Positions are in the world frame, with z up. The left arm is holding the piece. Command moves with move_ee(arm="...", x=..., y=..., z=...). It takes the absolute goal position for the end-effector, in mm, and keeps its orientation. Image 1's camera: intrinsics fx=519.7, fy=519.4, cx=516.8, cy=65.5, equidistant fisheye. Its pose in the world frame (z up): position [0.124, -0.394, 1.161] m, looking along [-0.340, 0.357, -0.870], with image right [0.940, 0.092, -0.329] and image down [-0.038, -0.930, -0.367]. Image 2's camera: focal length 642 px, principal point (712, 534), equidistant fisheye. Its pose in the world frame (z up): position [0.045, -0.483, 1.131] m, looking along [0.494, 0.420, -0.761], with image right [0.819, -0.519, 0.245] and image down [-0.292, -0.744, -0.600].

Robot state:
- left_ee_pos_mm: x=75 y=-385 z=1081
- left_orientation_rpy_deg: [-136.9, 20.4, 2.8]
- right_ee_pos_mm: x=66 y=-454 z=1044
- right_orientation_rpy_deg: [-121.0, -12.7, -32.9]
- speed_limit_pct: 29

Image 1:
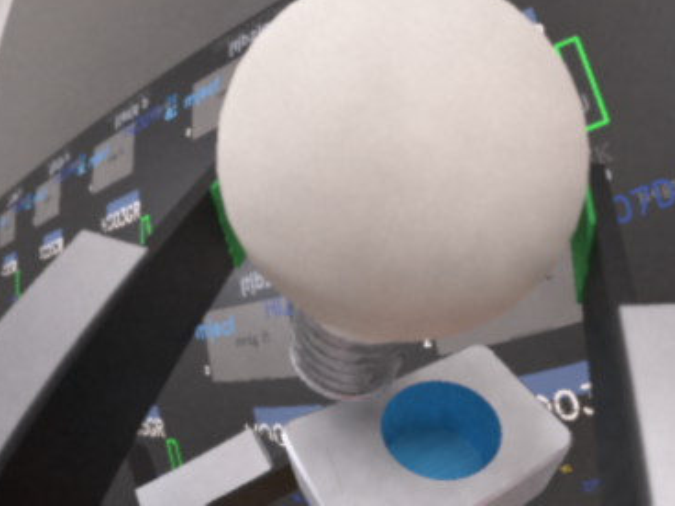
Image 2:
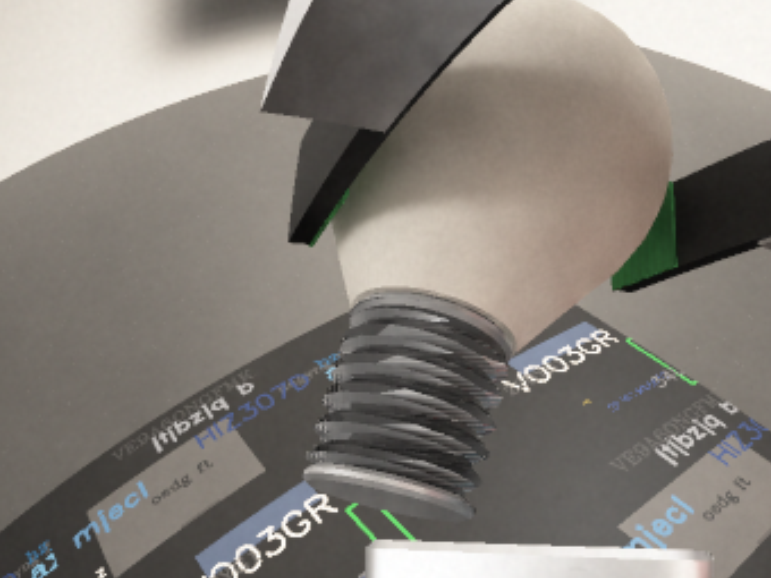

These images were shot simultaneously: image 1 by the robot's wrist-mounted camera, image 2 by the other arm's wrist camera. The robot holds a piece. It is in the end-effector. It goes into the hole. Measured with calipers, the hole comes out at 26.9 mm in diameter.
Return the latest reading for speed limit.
29%
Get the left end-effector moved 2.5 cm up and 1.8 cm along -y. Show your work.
Now at x=75 y=-385 z=1081
Move by x=0 y=-18 z=25
x: 75 + 0 = 75
y: -385 - 18 = -403
z: 1081 + 25 = 1106
So: move_ee(arm="left", x=75, y=-403, z=1106)
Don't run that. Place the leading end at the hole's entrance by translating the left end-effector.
move_ee(arm="left", x=99, y=-398, z=1075)
